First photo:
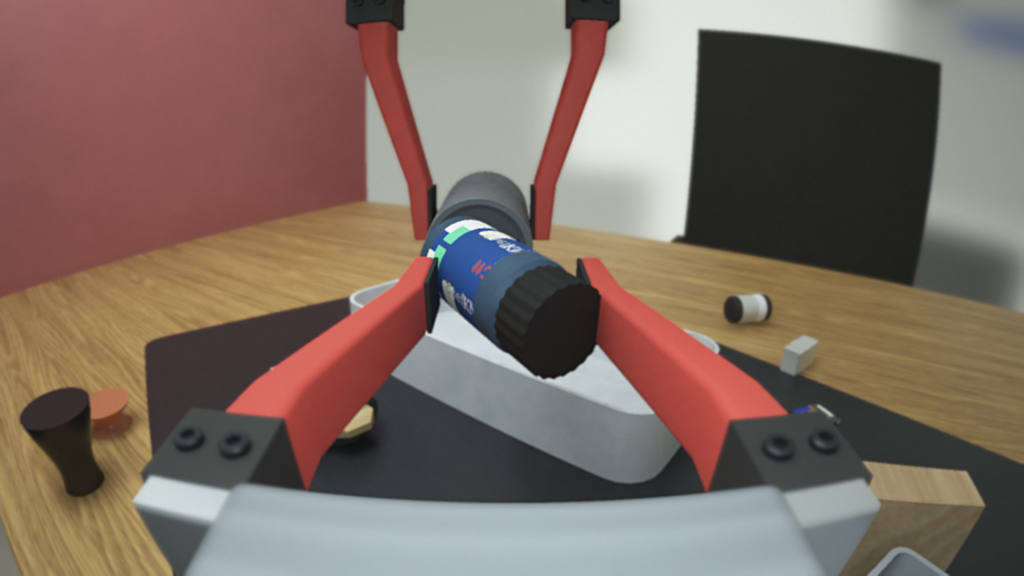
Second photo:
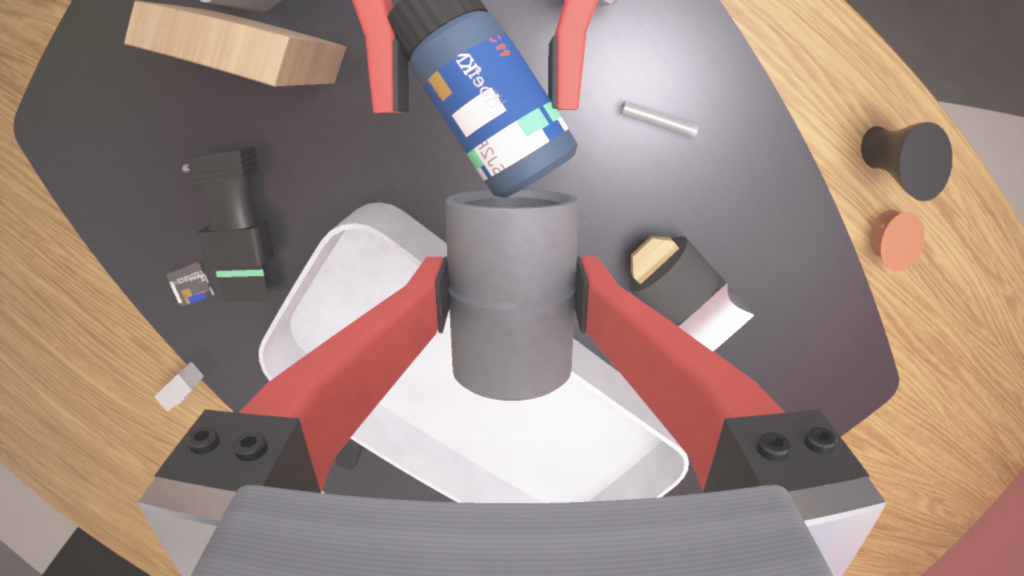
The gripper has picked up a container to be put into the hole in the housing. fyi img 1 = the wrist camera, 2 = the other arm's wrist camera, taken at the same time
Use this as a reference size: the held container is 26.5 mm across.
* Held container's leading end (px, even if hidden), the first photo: [454, 254]
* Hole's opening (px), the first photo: [478, 250]
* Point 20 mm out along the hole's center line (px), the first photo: [475, 272]
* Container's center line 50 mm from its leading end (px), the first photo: [547, 319]
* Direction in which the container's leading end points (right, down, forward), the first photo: [-0.54, -0.37, 0.76]
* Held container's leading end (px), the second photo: [539, 175]
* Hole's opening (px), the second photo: [512, 197]
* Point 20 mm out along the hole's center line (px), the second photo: [512, 123]
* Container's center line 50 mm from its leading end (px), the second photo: [439, 22]
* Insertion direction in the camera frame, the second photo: [0.00, 0.95, 0.32]
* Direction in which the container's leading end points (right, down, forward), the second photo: [0.53, 0.81, 0.23]
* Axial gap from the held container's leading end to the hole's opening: 0.006 m
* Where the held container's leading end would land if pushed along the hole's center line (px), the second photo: [539, 198]
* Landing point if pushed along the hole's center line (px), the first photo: [456, 248]
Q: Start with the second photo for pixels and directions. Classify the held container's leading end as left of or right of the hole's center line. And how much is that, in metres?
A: Right, 0.007 m
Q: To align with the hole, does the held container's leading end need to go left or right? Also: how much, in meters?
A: Left, 0.007 m
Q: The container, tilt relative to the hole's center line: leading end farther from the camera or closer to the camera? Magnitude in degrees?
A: Closer, 2°
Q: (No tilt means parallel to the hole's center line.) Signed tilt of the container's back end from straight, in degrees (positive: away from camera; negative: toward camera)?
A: +2°
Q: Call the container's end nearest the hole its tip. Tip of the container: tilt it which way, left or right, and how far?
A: 32° to the left
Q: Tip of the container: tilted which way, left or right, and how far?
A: 32° to the right
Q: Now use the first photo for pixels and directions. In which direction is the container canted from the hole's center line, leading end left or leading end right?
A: Left
